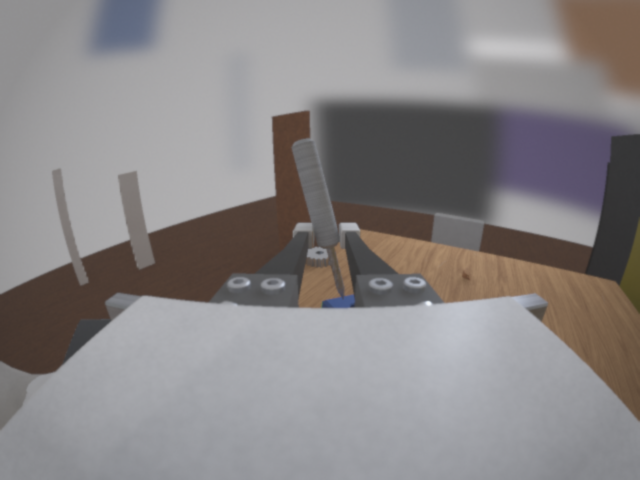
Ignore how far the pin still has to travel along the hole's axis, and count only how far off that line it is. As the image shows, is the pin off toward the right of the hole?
No

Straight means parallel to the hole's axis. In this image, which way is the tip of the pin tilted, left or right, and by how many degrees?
Right, 22 degrees
